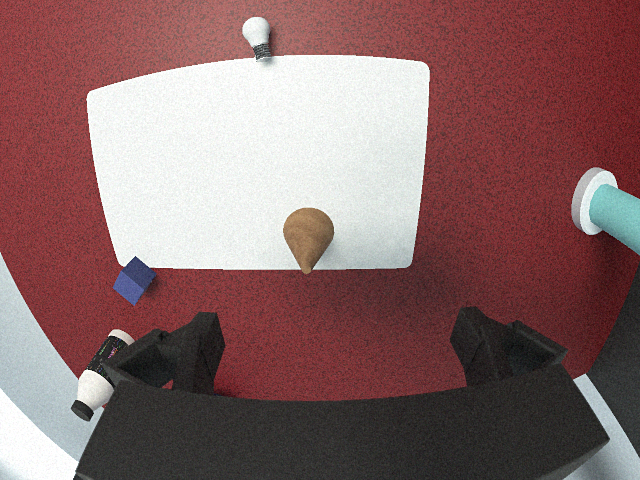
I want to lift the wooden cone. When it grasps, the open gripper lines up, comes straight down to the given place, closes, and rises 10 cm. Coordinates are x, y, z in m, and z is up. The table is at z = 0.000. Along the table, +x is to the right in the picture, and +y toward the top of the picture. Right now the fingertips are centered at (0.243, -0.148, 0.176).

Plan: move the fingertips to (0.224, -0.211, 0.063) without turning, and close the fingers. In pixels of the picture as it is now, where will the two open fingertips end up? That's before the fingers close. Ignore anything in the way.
(247, 295) and (367, 294)

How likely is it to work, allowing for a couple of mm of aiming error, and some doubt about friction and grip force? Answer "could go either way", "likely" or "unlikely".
unlikely
